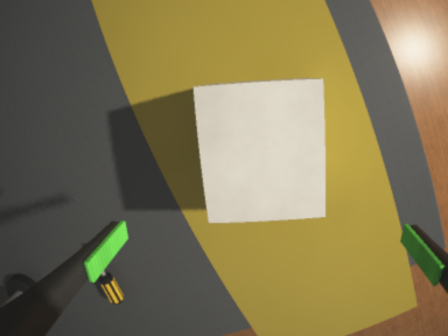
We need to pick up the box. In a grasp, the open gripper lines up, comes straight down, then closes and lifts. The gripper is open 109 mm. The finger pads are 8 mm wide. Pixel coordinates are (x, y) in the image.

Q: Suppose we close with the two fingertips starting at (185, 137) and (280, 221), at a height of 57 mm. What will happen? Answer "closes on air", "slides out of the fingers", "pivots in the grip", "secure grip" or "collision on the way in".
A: slides out of the fingers
